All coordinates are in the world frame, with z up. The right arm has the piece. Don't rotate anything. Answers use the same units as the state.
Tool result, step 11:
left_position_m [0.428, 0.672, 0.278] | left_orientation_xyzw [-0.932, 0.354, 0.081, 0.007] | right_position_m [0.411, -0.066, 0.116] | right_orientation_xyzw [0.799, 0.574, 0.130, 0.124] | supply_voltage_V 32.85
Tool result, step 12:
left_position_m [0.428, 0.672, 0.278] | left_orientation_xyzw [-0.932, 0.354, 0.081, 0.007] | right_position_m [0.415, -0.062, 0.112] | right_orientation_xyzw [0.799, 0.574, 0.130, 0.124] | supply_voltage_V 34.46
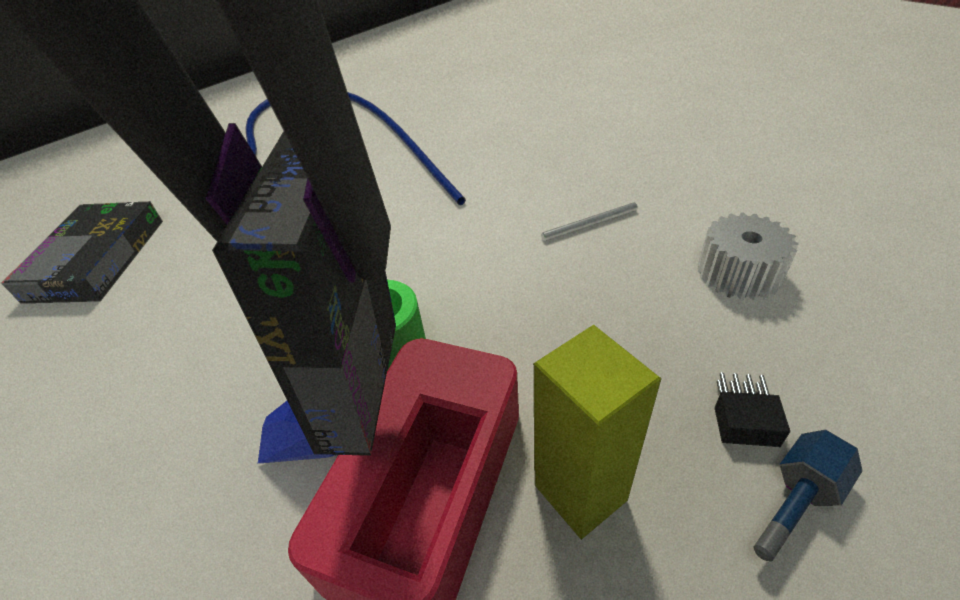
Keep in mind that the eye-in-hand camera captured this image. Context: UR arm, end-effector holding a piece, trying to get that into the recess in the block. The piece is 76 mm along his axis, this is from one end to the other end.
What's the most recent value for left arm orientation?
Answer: [-0.932, 0.354, 0.081, 0.007]
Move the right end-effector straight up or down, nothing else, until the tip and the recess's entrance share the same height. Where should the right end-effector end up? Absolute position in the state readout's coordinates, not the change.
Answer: [0.415, -0.062, 0.083]
